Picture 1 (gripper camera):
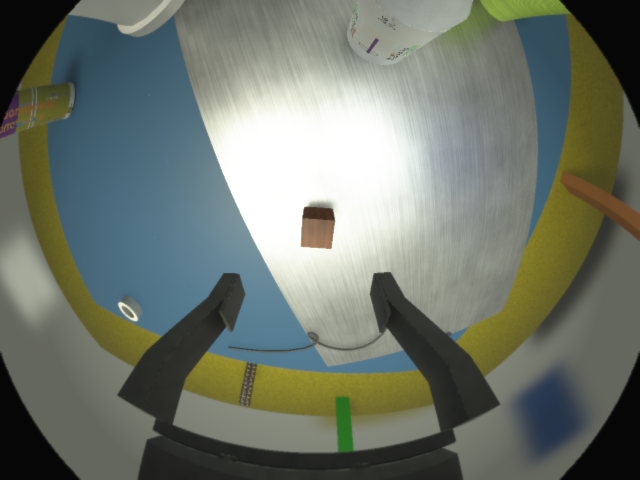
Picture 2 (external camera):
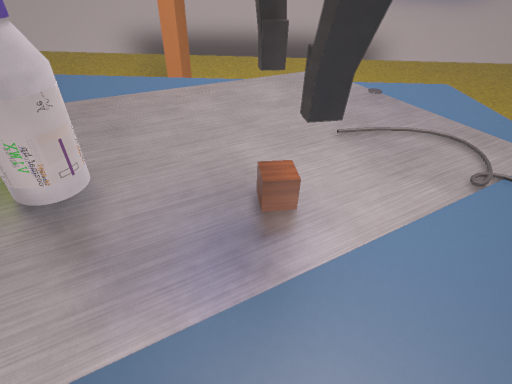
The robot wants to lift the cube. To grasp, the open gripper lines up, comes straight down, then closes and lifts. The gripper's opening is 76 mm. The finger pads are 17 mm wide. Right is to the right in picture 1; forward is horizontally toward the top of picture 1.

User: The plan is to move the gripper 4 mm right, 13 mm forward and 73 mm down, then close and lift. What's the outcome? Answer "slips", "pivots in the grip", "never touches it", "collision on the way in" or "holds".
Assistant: holds

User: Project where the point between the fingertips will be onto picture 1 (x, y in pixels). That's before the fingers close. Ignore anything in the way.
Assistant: [314, 214]

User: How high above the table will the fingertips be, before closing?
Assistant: 13 mm

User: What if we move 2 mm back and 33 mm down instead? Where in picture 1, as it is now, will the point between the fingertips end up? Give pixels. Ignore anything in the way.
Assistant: [308, 256]

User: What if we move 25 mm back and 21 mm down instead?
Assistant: [308, 291]

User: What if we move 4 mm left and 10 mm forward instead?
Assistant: [297, 271]

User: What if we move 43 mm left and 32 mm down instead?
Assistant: [249, 254]

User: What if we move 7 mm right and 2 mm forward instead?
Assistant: [317, 282]

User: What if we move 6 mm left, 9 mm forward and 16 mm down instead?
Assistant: [296, 256]

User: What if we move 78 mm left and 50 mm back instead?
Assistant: [212, 327]

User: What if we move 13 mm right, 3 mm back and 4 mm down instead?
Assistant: [328, 284]
